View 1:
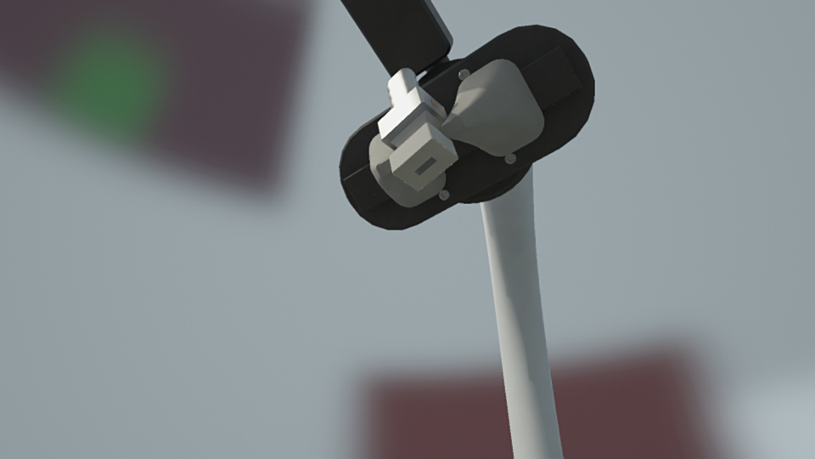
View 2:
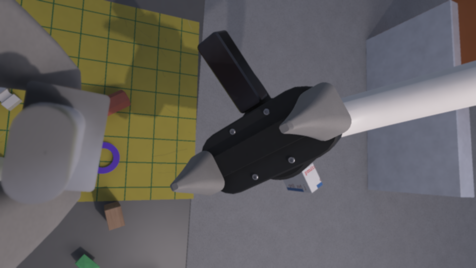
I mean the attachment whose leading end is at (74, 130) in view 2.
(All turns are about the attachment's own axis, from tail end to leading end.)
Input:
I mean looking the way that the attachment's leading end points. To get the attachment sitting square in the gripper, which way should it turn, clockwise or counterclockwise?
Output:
counterclockwise
